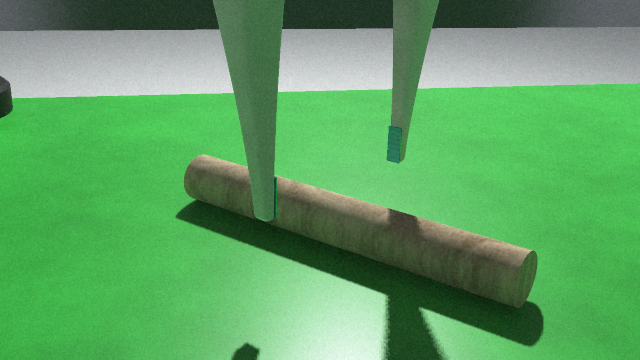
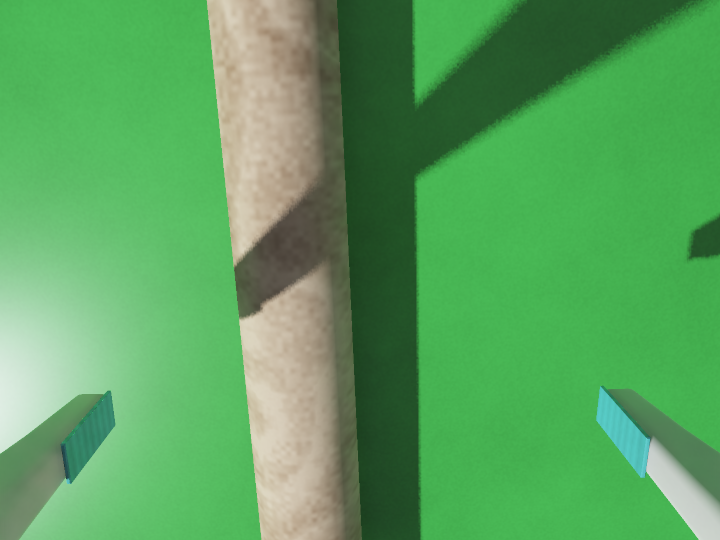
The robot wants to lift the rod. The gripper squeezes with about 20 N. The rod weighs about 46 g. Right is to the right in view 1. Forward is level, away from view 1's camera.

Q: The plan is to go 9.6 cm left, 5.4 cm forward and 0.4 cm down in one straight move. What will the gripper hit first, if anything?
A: Nothing
